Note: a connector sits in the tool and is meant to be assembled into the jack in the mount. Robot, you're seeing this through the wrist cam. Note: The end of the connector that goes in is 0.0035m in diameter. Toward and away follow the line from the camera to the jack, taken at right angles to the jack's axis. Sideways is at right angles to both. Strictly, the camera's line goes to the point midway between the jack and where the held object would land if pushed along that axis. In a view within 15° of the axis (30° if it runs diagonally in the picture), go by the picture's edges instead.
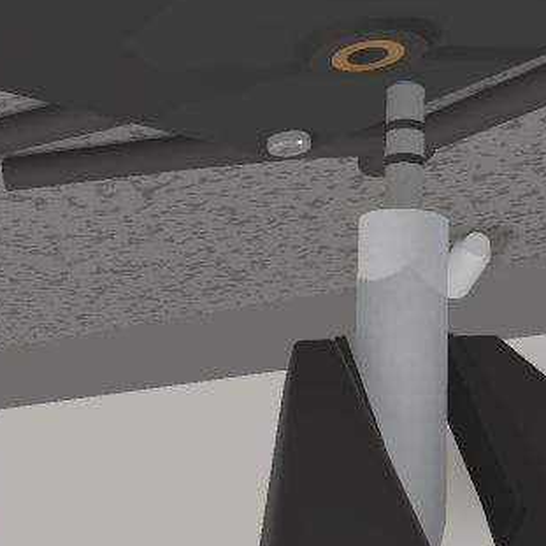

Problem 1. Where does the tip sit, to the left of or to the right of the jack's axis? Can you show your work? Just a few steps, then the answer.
Tip at (405, 85), jack at (367, 55)
Gap along the axis ≈ 2.1 mm
Pushed straight in, it lands at (402, 65)
Its miss has a component of 32.9 px to the right
Scale that way ≈ 10.74 px/mm
Offset = 32.9 / 10.74 = 3.1 mm
Answer: Right

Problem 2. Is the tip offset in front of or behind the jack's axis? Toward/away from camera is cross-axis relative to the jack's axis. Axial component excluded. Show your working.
Tip at (405, 85), jack at (367, 55)
Gap along the axis ≈ 2.1 mm
Pushed straight in, it lands at (402, 65)
Its miss has a component of 15.8 px away from the viewer
Scale that way ≈ 4.0 px/mm
Offset = 15.8 / 4.0 = 4.0 mm
Answer: Behind

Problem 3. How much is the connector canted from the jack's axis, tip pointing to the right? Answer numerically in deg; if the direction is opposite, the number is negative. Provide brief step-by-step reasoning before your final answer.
Tip at (405, 85)
30 mm back along its center line: (400, 387)
If it were straight, that would be at (455, 386)
The difference has a component of 54.8 px to the left
At about 11.58 px/mm, that's 54.8 / 11.58 = 4.7 mm
Its rear end leans asin(4.7 / 30) = 9° that way, so its tip points to the right
Answer: 9

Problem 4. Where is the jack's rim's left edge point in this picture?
(346, 59)

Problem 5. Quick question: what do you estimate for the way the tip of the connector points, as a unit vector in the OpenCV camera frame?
[0.12, -0.95, 0.28]

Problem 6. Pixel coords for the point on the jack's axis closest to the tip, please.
(370, 75)
